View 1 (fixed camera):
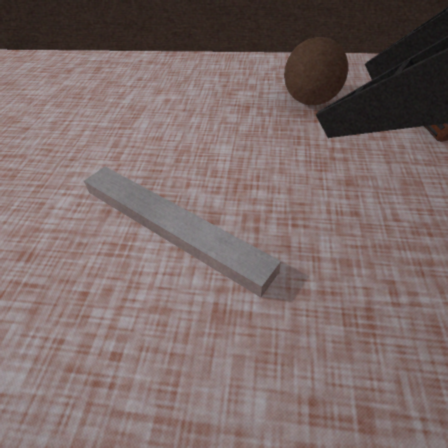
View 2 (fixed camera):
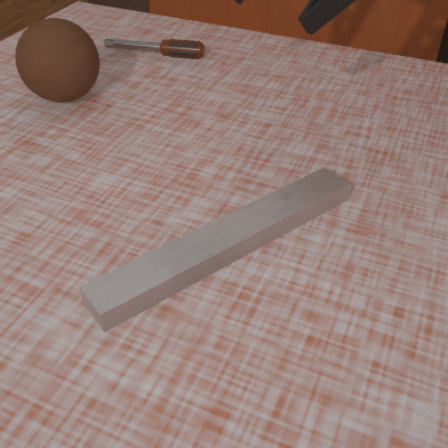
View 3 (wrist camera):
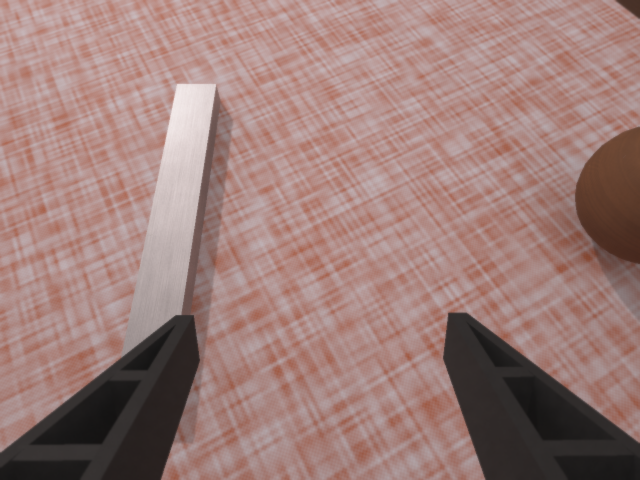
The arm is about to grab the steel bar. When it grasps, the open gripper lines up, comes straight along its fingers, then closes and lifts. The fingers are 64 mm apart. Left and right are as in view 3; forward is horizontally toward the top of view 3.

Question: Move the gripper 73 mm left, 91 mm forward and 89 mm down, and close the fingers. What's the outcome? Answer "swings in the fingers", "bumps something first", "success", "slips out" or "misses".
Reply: success

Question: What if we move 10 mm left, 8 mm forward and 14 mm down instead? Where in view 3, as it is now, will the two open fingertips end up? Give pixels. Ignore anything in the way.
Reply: (176, 325) and (395, 323)

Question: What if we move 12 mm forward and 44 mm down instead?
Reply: (231, 336) and (411, 334)
